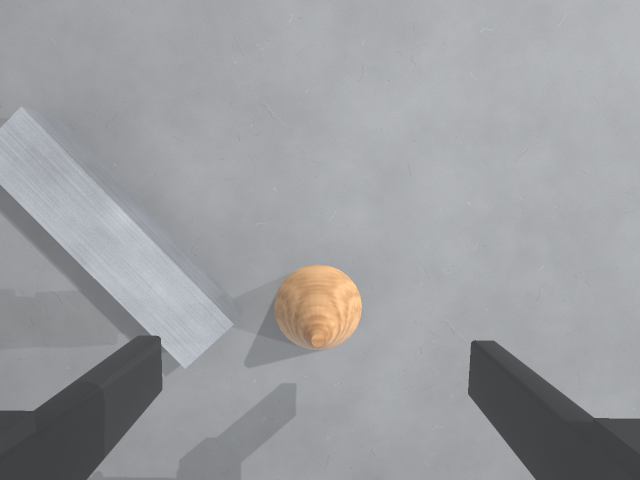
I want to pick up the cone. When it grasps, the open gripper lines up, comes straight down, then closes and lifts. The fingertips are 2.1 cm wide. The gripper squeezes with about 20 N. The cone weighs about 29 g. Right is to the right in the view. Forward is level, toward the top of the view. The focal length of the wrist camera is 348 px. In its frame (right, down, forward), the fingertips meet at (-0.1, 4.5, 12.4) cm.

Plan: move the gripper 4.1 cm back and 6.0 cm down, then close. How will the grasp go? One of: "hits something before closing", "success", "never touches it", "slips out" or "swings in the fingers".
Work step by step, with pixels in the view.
Open fingertips: (215, 387) and (418, 389)
Their height above the table: 3.7 cm
Way in: clear.
Between the pads: nothing. They close 1.2 cm to the side of it.
Answer: never touches it

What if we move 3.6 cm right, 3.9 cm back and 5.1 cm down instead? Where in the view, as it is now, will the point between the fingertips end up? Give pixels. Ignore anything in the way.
(386, 393)

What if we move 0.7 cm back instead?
(316, 383)
